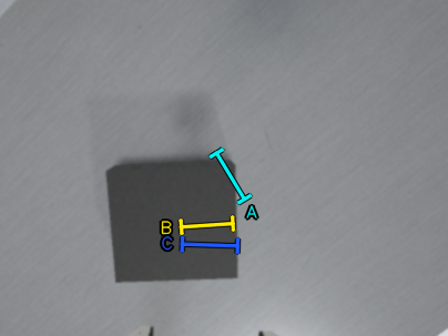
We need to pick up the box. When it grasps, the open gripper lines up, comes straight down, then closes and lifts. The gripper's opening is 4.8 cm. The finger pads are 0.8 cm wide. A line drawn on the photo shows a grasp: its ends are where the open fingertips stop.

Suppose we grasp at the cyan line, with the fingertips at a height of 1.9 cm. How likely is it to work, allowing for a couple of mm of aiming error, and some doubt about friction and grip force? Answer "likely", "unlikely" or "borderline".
unlikely
